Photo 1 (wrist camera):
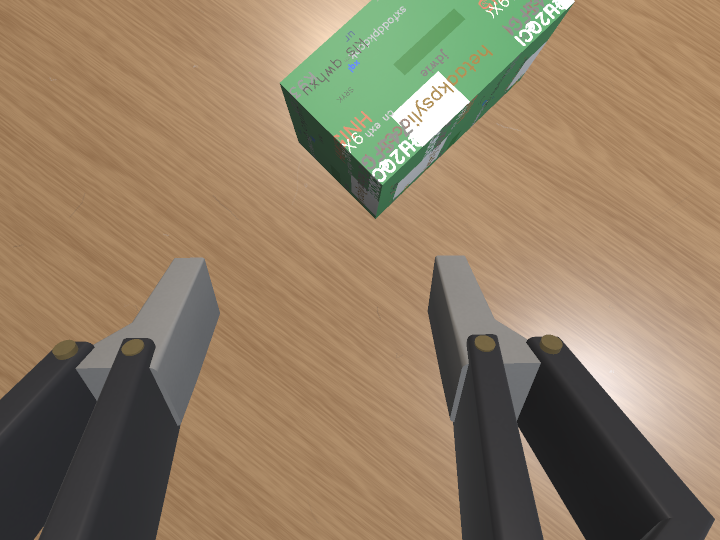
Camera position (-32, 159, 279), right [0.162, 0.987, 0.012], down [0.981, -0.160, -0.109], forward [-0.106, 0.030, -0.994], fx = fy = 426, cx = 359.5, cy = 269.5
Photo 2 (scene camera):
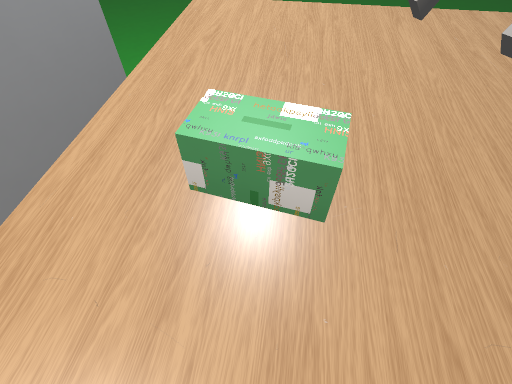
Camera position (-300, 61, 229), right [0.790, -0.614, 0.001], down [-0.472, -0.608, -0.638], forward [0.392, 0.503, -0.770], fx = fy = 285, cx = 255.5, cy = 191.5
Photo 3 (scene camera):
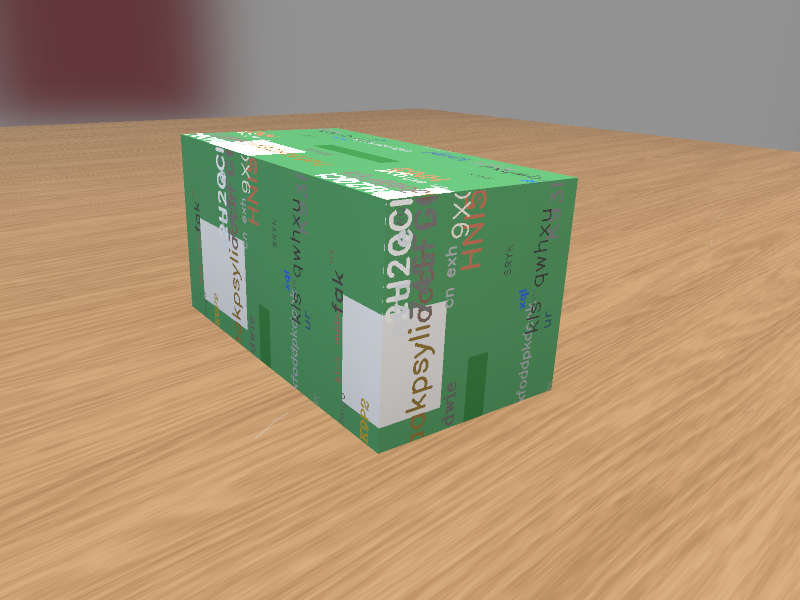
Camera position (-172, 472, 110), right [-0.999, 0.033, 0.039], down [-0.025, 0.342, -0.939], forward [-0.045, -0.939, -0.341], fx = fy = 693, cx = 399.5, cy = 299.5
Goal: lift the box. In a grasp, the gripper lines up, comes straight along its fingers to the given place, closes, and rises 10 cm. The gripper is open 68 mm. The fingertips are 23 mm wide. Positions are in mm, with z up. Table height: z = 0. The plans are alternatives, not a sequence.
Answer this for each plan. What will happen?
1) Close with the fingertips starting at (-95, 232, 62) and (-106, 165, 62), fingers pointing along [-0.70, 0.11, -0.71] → It slips out as the fingers close.
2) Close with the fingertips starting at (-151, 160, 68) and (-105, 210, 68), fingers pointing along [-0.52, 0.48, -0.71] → A finger hits the box on the way in.
